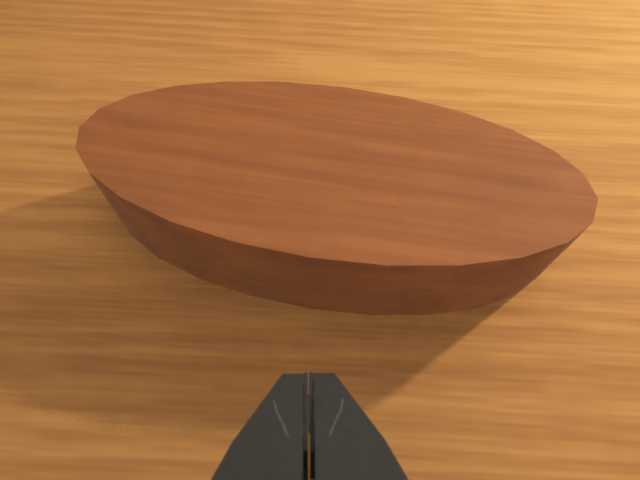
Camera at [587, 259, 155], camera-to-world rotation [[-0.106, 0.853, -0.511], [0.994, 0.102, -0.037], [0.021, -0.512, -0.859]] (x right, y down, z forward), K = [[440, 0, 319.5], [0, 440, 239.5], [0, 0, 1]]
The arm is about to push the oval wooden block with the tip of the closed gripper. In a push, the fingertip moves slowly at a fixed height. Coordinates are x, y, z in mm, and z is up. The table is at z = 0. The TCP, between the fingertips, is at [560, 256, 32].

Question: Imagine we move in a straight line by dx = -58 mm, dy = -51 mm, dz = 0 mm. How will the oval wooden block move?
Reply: It slides, and turns clockwise by about 15° (seen from above).
